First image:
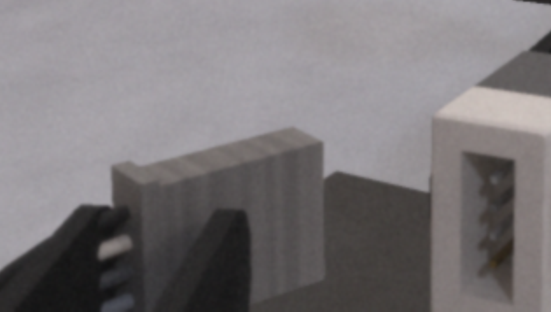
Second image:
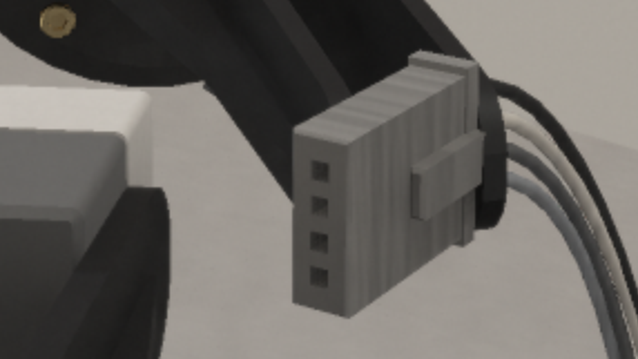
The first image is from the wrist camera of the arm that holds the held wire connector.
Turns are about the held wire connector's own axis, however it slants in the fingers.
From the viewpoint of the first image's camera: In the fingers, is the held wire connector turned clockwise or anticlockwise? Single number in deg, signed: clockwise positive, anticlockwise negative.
-0.4
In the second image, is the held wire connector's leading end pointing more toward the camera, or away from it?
Toward
